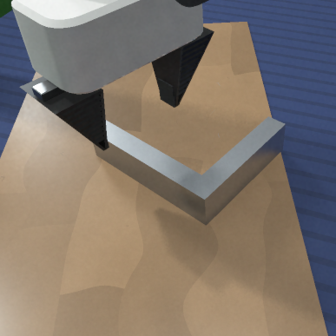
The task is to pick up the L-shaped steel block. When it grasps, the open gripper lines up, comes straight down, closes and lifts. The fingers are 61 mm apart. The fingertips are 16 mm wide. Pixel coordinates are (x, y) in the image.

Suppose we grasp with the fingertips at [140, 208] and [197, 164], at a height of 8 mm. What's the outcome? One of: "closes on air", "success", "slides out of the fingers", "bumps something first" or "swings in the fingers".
success
